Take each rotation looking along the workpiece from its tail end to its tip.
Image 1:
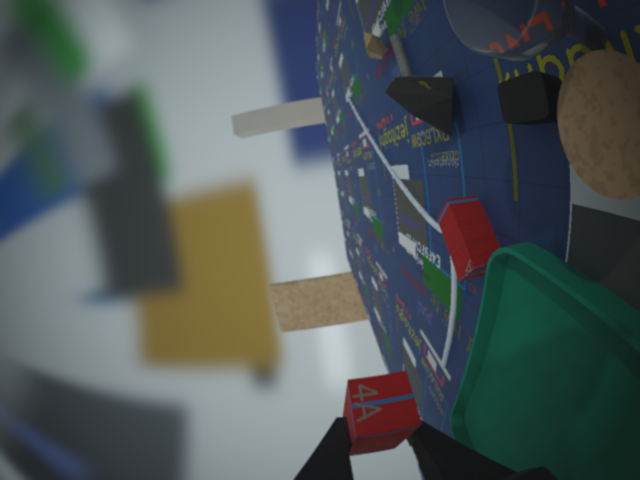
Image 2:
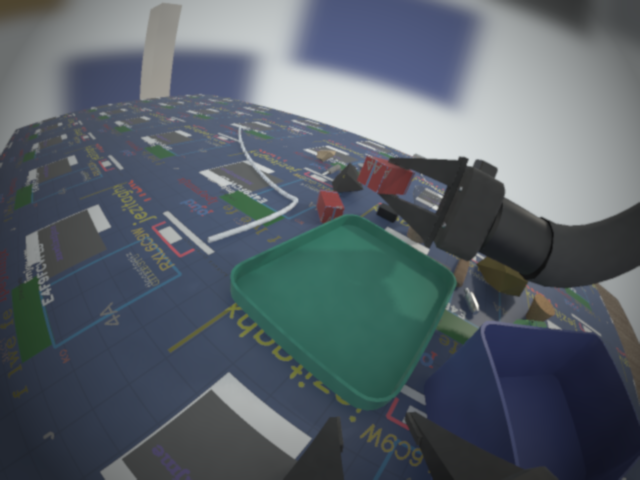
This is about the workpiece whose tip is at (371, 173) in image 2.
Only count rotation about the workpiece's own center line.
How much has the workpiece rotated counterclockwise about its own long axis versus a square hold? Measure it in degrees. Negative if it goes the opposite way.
4.8
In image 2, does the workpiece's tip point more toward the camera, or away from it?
Toward
